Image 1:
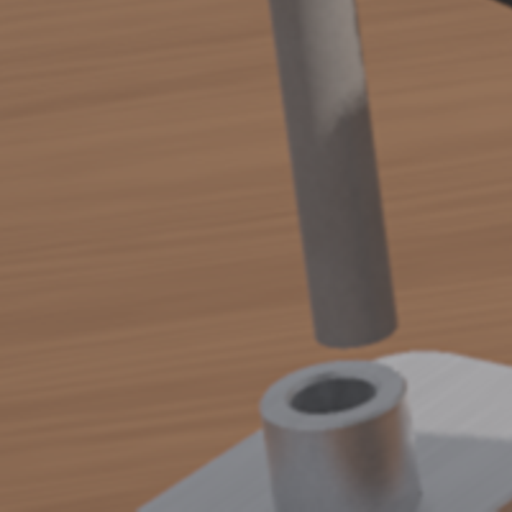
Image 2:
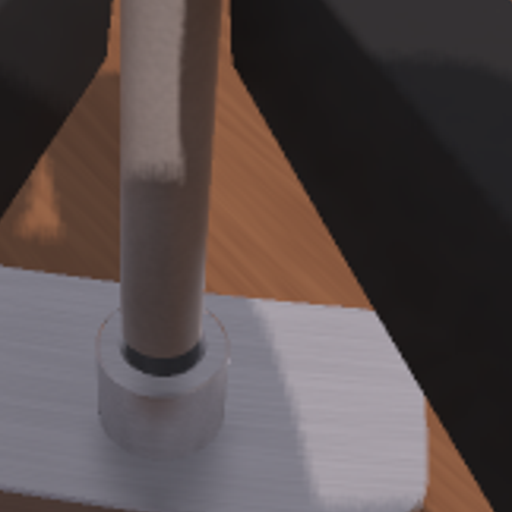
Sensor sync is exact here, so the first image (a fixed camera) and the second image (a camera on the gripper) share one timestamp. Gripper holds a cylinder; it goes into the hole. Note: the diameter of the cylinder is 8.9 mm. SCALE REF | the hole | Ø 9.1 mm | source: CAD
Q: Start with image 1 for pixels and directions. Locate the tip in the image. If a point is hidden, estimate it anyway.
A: [356, 329]
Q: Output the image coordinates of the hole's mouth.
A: [333, 392]
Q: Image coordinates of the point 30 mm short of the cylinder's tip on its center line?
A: [321, 69]
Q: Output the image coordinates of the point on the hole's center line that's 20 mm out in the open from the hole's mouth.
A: [309, 221]
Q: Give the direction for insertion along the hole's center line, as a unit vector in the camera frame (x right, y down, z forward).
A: [0.07, 0.95, 0.30]
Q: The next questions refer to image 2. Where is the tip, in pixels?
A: [161, 327]
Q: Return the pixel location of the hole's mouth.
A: [162, 343]
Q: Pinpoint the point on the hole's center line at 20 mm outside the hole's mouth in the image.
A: [165, 225]
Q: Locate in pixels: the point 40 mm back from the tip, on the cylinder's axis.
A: [170, 34]
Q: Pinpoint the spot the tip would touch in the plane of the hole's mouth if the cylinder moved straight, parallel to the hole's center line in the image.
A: [160, 371]
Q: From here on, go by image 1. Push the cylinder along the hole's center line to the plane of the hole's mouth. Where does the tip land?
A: [365, 397]
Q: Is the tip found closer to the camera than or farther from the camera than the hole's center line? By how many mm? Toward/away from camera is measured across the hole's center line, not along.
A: Closer, 2.6 mm
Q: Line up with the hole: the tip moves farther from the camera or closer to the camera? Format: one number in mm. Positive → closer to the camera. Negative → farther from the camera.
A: -2.6
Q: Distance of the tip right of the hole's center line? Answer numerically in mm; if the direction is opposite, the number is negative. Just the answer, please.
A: 3.3
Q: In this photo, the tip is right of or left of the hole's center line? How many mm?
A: Right, 3.3 mm
